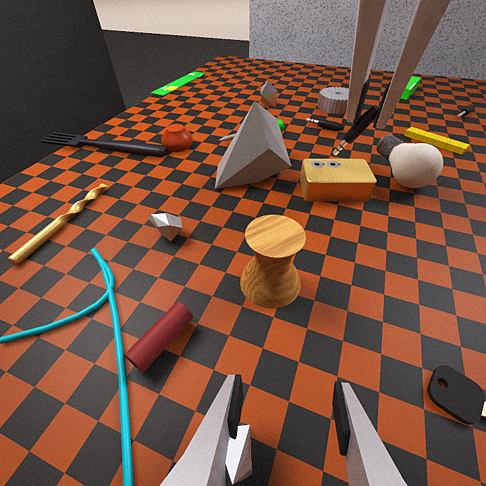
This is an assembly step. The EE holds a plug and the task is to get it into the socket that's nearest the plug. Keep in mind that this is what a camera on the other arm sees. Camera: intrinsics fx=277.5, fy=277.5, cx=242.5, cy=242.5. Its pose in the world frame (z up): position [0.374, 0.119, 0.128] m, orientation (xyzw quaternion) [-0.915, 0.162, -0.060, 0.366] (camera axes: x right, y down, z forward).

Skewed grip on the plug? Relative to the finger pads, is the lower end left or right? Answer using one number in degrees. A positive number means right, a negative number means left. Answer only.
-27
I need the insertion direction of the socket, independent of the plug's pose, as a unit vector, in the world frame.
[0.00, 0.00, -1.00]
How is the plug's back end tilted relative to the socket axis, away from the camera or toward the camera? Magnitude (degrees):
toward, 5°
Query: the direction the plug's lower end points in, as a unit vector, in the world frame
[-0.30, 0.35, -0.89]
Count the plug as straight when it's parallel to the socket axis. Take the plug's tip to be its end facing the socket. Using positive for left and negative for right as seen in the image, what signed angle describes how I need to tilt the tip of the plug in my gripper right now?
-27°
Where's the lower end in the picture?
(334, 153)
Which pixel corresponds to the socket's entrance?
(332, 164)
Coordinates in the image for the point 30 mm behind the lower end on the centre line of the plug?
(365, 120)
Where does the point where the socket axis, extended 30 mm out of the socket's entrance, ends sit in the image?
(342, 124)
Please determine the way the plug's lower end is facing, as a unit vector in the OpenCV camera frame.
[-0.39, 0.45, 0.80]
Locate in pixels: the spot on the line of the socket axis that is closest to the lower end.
(335, 154)
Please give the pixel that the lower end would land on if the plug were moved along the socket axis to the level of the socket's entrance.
(331, 164)
